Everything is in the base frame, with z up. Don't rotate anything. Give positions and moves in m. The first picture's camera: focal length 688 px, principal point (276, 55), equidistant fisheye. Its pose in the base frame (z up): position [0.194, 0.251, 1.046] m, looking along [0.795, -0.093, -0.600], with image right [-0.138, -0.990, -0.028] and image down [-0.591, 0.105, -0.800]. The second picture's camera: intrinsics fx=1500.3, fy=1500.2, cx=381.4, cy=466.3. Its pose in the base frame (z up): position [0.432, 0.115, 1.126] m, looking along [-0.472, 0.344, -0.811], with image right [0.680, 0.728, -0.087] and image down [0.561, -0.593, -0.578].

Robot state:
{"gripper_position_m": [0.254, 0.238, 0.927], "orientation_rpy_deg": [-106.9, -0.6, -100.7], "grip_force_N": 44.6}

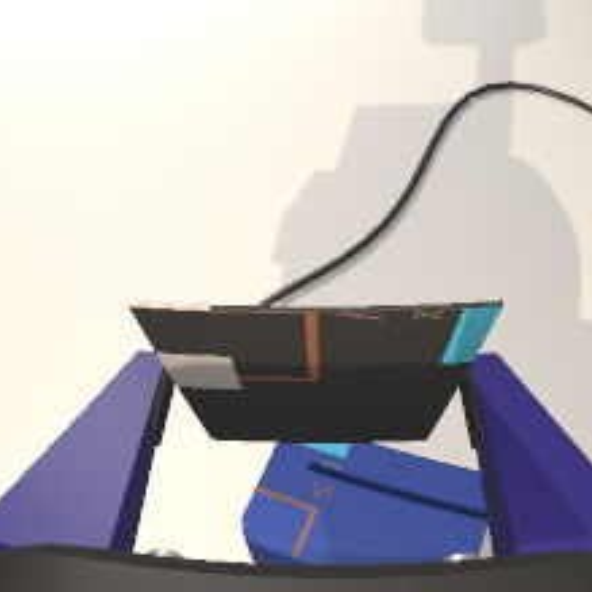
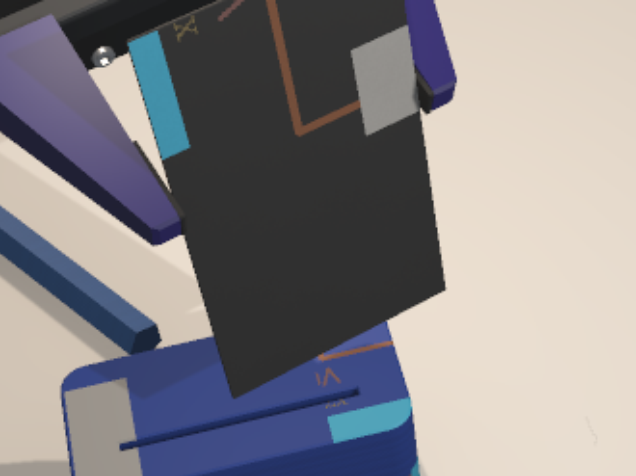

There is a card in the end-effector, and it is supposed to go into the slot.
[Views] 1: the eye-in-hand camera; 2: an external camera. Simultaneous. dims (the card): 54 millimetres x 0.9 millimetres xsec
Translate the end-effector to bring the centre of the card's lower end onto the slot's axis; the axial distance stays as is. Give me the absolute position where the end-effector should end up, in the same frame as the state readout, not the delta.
[0.240, 0.216, 0.927]
